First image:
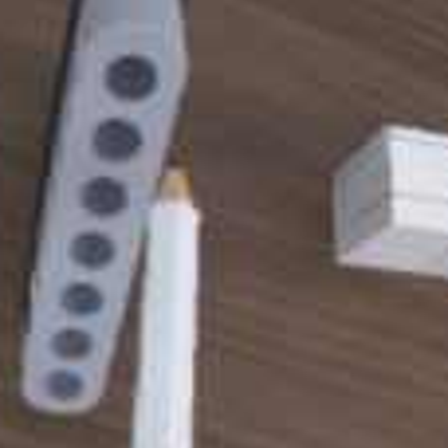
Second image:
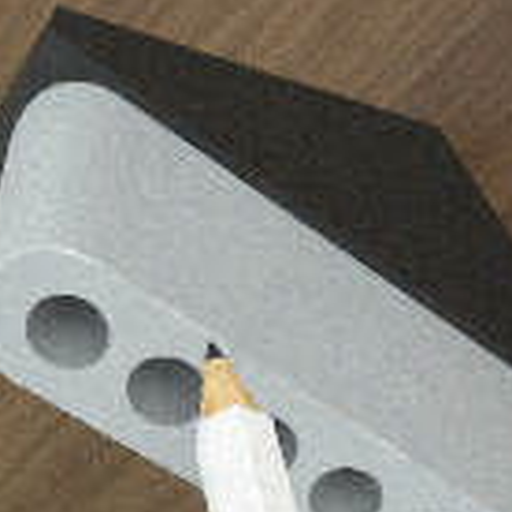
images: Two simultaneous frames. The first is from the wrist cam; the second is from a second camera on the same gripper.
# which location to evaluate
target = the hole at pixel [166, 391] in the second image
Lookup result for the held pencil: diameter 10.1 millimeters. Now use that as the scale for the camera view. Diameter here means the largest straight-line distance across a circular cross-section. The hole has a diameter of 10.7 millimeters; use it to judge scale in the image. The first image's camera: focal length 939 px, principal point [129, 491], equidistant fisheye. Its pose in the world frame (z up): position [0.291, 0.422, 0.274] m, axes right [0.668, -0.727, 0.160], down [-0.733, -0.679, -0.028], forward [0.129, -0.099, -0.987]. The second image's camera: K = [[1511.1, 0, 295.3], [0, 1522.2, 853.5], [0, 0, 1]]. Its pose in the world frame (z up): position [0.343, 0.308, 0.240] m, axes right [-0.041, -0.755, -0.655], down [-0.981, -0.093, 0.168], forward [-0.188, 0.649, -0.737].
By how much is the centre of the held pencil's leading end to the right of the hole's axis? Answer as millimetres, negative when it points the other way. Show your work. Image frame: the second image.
Leading end at [211, 345], hole at [166, 391]
Gap along the axis ≈ 4.9 mm
Pushed straight in, it lands at [212, 322]
Its miss has a component of 40.9 px right
Scale that way ≈ 7.82 px/mm
Offset = 40.9 / 7.82 = 5.2 mm
So: +5.2
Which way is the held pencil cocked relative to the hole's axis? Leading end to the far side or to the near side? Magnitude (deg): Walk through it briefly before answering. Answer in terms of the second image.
Leading end at [211, 345]
20 mm back along its center line: [241, 465]
If it were straight, that would be at [205, 446]
The difference has a component of 19.3 px to the far side
At about 7.09 px/mm, that's 19.3 / 7.09 = 2.7 mm
Its back end leans asin(2.7 / 20) = 8° that way, so its leading end points to the near side
So: near side, 8 degrees
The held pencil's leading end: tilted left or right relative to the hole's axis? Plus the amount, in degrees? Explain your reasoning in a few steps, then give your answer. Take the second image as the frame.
Leading end at [211, 345]
20 mm back along its center line: [241, 465]
If it were straight, that would be at [205, 446]
The difference has a component of 37.6 px right
At about 8.59 px/mm, that's 37.6 / 8.59 = 4.4 mm
Its back end leans asin(4.4 / 20) = 13° that way, so its leading end points left
So: left, 13 degrees
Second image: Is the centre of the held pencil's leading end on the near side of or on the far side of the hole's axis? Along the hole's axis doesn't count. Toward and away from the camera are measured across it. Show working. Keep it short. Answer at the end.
The second image: leading end at [211, 345], hole at [166, 391]
The first image: leading end at [175, 159], hole at [116, 140]
Let g be the gap along the axis, d the offset away from the second image's camera, and s the offset to the right in the second image
s ≈ 5.2 mm
In the second image it looks -6.1 mm out along the axis: 0.58 g + 0.82 d - 0.02 s = -6.1
In the first image it looks 11.9 mm across the axis (right is positive): -0.94 d + 0.33 s = 11.9
Solving: g = 5.0 mm, d = -10.8 mm
So: near side
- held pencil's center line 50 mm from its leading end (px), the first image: [164, 368]
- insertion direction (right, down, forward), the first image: [0.00, -0.79, 0.62]
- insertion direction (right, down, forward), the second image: [0.00, -0.79, 0.62]
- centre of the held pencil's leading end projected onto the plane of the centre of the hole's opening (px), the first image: [174, 147]
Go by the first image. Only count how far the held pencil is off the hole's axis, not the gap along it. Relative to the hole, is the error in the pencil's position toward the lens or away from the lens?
Away from the lens
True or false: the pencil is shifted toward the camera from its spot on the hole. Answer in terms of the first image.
False
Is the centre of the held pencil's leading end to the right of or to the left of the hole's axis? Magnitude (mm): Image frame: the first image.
right, 11.8 mm
